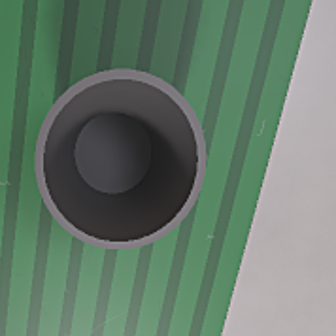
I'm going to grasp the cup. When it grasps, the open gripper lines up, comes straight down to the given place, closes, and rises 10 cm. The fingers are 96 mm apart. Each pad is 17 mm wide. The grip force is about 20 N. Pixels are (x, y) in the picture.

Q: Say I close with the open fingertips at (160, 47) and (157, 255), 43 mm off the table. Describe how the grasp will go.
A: It's held firmly, and lifts cleanly.
